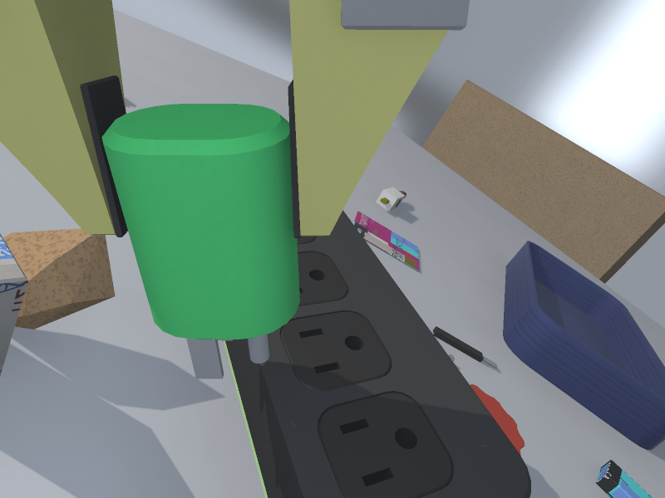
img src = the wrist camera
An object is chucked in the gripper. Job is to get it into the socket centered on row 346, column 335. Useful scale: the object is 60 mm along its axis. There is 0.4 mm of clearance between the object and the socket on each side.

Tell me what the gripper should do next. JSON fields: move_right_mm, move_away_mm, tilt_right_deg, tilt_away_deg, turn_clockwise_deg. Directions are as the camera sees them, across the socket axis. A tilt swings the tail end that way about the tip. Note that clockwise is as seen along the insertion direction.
{"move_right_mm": 25.4, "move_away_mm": 13.1, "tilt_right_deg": 10, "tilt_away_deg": -2, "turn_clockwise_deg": -23}
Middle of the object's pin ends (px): x=236, y=357
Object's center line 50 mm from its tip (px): x=206, y=172
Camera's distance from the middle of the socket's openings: 13.0 cm
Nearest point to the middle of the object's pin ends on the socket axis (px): x=338, y=336
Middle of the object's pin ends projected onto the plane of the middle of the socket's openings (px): x=235, y=368
